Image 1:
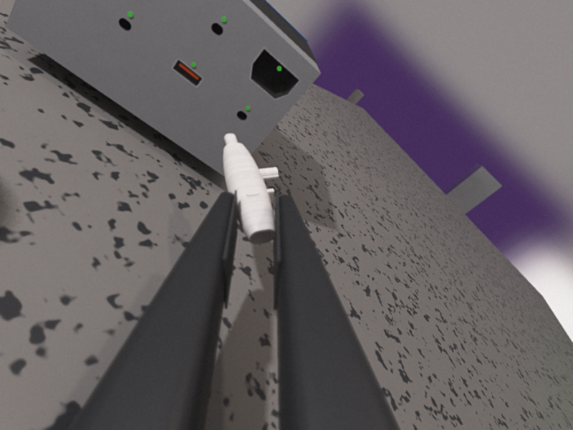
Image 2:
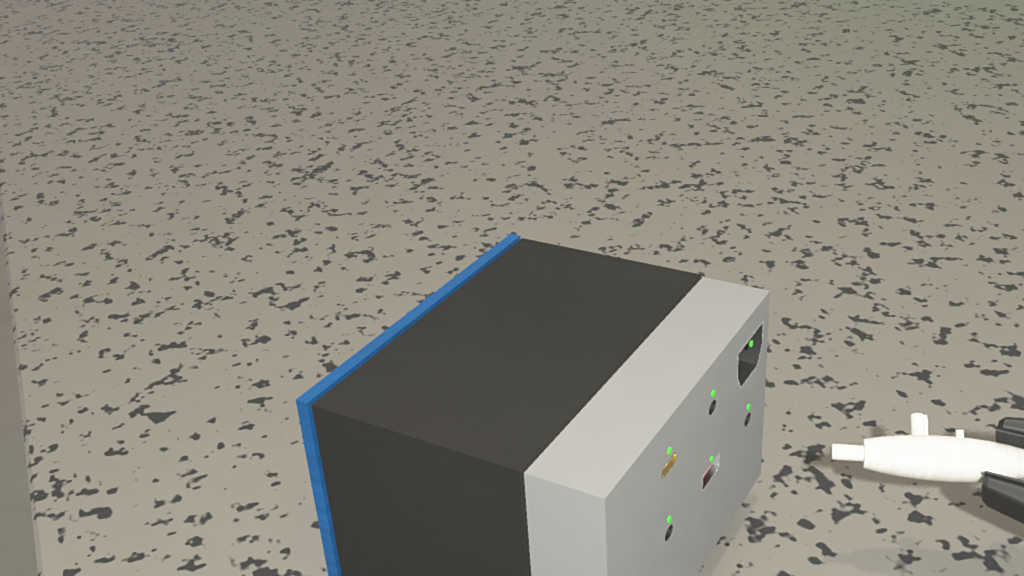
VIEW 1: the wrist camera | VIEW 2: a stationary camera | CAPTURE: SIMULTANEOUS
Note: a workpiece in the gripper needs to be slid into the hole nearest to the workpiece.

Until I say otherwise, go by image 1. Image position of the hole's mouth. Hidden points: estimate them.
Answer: [241, 115]

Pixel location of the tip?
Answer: [229, 137]

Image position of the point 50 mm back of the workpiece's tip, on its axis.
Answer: [259, 228]

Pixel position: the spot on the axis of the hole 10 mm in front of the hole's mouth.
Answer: [240, 123]

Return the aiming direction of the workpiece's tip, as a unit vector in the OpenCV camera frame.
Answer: [-0.29, -0.72, 0.63]

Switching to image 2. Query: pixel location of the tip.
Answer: [832, 451]

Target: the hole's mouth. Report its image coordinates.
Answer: [747, 419]

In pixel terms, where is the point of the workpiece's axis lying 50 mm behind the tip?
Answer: [1011, 463]

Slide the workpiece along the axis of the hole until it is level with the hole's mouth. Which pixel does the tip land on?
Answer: [744, 428]

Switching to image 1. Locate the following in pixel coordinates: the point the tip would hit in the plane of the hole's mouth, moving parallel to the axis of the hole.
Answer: [235, 114]

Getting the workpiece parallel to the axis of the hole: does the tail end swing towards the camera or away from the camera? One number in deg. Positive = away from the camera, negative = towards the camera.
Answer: -9.1

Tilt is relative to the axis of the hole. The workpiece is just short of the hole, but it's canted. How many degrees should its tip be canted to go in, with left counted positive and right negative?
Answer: -18.6°

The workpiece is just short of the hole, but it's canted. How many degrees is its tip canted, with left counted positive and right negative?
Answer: +18.6°

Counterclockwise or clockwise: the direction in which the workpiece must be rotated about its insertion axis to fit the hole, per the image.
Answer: clockwise

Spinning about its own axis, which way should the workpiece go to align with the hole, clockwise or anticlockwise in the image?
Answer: It should go clockwise.

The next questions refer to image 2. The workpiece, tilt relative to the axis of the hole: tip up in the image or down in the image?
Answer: down

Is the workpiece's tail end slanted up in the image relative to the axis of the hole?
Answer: yes
